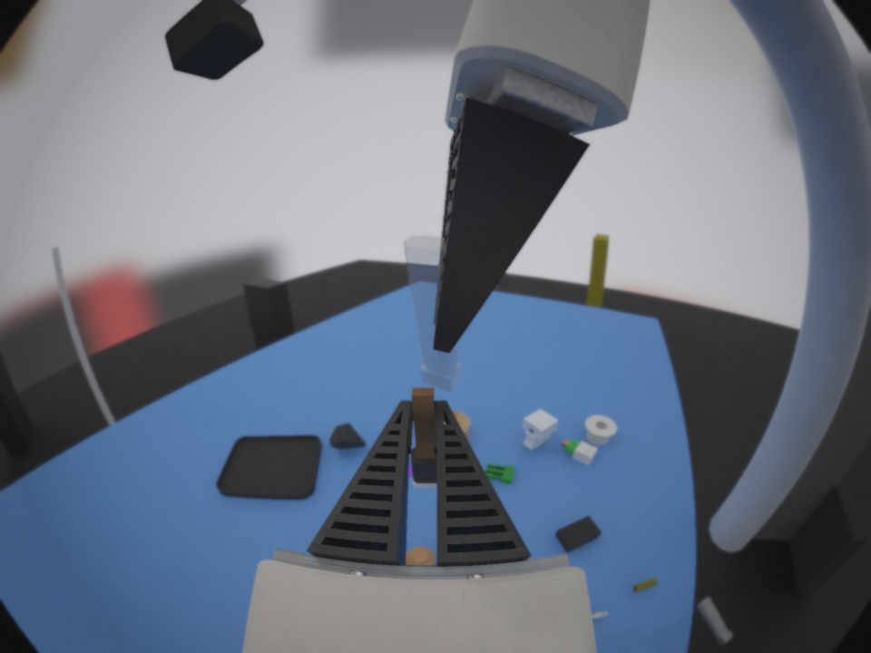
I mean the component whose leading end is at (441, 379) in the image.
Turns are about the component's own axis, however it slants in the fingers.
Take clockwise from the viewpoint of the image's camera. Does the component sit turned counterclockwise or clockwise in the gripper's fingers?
Clockwise
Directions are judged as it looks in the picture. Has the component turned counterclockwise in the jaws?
No
